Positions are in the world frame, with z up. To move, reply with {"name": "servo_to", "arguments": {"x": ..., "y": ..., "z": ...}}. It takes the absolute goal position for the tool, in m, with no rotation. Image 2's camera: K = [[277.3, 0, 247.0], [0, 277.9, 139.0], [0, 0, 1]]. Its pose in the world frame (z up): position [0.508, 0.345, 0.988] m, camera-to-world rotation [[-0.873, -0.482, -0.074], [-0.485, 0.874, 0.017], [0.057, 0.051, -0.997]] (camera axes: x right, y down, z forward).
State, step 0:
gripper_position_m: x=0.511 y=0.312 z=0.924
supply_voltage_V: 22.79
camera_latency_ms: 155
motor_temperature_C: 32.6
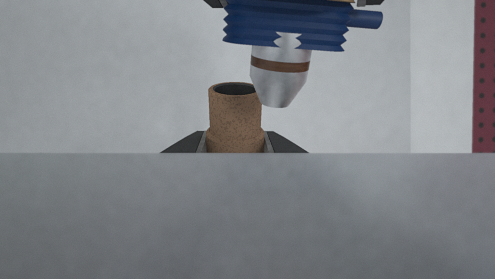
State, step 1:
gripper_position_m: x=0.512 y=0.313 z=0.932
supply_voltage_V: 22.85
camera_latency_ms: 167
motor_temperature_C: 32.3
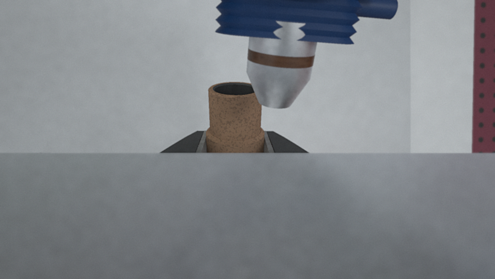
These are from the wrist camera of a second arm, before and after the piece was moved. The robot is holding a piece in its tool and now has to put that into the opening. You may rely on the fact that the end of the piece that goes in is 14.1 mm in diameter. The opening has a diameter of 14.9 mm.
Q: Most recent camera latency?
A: 167 ms
